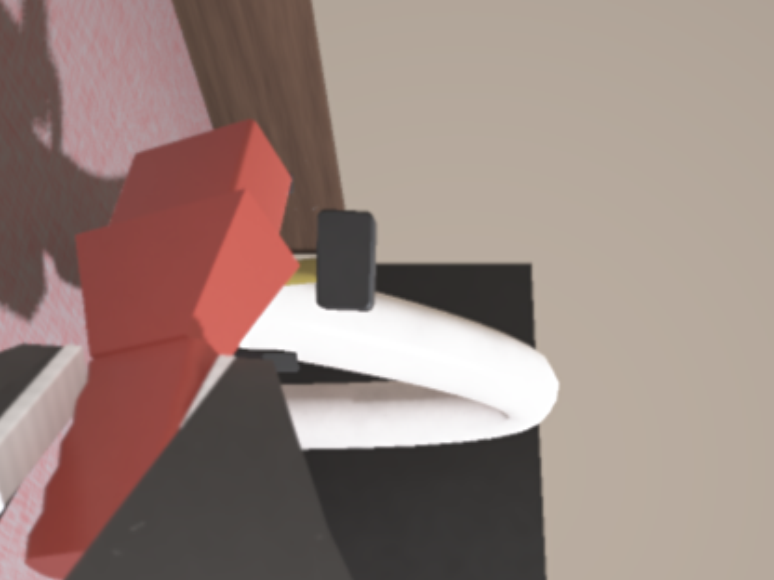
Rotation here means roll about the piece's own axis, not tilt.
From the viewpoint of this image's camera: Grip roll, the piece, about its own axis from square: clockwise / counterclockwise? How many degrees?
23° counterclockwise

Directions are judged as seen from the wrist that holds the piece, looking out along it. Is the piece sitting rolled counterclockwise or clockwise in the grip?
counterclockwise

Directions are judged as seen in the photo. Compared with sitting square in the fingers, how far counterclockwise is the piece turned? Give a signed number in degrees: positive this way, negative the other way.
23

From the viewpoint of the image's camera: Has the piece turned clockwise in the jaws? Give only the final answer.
no
